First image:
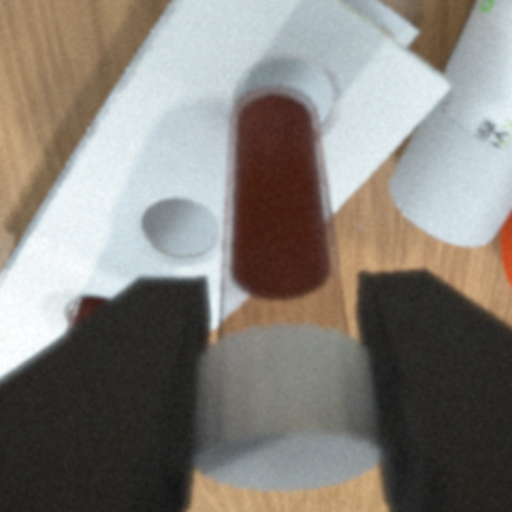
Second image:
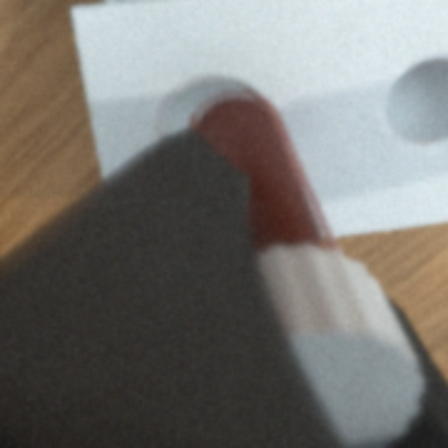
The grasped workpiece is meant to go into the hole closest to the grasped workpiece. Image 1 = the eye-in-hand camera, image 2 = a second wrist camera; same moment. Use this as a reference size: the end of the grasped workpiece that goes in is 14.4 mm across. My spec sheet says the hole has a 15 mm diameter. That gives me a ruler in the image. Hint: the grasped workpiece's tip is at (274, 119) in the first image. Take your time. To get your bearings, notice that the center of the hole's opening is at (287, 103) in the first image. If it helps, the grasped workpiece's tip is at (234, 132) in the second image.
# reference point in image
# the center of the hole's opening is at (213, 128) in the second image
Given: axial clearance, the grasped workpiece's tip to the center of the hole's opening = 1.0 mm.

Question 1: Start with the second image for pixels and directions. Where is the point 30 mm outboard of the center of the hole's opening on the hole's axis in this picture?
(211, 258)
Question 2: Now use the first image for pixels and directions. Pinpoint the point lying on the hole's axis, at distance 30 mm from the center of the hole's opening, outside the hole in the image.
(294, 223)
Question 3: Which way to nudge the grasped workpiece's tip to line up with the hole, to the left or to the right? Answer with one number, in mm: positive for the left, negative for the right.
-2.2
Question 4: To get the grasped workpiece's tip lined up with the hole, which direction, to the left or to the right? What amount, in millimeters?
Right, 2.2 mm
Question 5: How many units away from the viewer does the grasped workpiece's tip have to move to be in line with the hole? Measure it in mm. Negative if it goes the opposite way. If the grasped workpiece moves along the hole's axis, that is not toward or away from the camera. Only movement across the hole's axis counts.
-2.2
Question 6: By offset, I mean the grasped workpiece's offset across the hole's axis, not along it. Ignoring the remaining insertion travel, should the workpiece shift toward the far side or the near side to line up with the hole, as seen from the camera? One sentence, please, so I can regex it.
It should shift toward the near side.
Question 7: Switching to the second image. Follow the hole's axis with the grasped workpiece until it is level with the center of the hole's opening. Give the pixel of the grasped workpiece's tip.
(234, 129)
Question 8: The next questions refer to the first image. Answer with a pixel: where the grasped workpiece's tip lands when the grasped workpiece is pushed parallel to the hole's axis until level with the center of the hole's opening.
(274, 116)
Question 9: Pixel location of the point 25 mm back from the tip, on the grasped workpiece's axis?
(279, 236)
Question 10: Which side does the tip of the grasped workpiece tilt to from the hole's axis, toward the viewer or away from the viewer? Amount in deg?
Toward, 8°
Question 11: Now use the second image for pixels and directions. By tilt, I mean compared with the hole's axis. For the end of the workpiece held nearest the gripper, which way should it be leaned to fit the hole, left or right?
left
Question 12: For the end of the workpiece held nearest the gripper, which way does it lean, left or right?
right
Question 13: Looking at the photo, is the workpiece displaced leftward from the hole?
No
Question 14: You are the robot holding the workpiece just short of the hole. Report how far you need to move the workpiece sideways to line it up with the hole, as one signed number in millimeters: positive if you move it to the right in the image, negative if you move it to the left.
-3.1 mm
